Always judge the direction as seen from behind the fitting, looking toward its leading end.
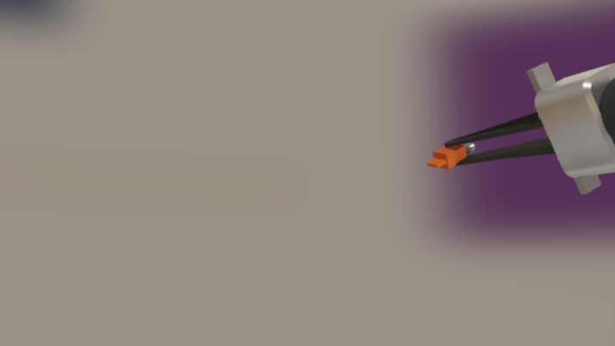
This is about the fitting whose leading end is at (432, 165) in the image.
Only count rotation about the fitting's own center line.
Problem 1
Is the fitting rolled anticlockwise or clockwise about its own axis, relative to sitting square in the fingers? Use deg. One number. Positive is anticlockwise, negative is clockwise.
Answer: 20
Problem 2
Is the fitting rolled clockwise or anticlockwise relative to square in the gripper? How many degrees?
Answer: 20° anticlockwise
